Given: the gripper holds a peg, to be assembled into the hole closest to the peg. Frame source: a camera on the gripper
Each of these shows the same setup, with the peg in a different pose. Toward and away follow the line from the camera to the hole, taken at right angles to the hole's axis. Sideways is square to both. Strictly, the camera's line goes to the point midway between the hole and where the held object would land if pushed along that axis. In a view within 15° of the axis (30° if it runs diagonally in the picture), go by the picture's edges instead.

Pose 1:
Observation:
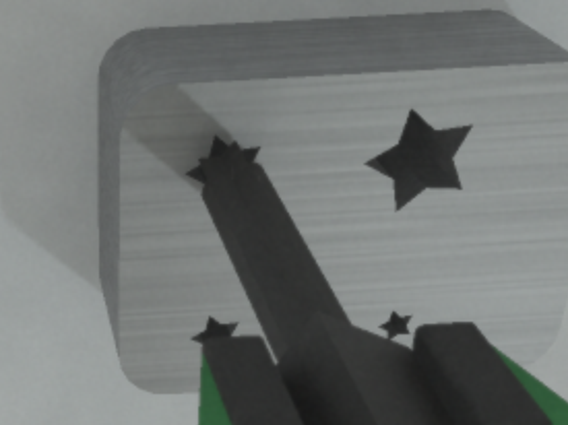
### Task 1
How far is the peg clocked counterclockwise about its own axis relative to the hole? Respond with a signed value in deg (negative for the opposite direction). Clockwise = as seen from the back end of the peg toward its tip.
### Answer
-28
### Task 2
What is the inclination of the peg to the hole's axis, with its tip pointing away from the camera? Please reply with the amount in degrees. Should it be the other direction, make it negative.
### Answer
-6
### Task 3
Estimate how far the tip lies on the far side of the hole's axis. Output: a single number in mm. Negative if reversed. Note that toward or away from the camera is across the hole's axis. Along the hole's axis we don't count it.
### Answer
-0.3
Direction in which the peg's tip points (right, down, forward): [-0.10, -0.60, 0.79]

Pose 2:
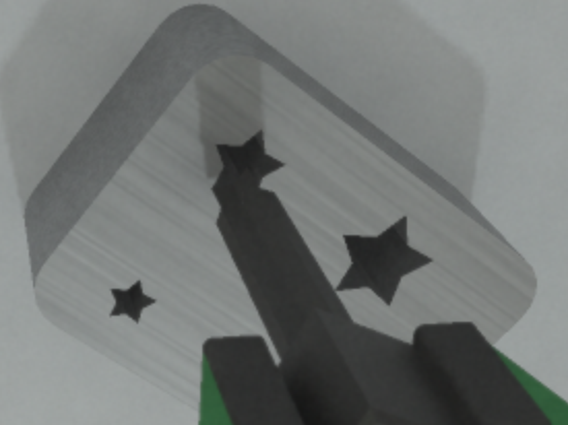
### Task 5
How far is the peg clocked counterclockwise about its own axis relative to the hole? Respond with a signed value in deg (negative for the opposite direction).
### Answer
+12
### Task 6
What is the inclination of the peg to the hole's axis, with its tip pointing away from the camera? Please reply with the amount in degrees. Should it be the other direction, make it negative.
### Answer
0
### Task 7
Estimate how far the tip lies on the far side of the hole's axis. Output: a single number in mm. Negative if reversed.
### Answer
+1.8
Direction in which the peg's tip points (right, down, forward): [-0.06, -0.52, 0.85]

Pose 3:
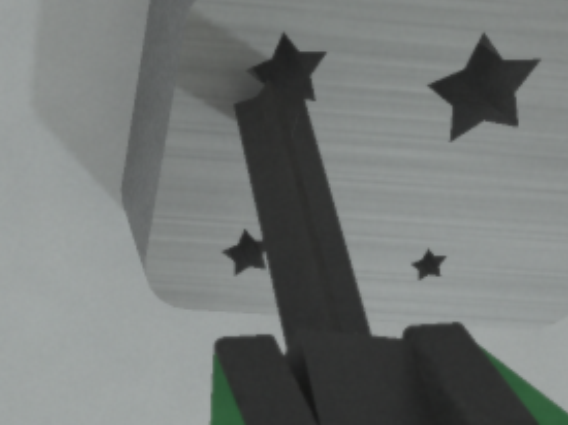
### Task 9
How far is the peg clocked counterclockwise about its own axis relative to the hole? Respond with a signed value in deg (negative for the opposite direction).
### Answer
-3
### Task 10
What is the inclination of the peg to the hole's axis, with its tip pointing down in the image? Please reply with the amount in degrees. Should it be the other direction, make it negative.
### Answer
-18
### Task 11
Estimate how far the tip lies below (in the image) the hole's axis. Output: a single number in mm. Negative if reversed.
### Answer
+4.3
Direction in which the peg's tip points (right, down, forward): [-0.02, -0.76, 0.65]

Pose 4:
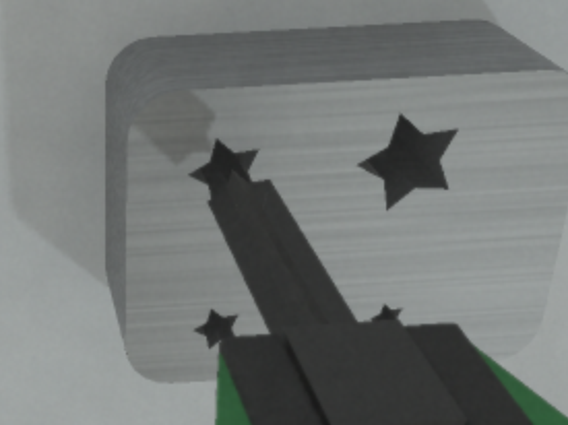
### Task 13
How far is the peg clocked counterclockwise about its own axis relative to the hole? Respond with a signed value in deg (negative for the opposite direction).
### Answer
0
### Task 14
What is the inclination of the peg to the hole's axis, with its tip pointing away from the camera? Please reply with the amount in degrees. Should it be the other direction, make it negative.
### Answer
0
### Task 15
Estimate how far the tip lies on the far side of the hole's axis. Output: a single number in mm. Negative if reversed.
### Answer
0.0
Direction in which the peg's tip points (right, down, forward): [-0.06, -0.52, 0.85]
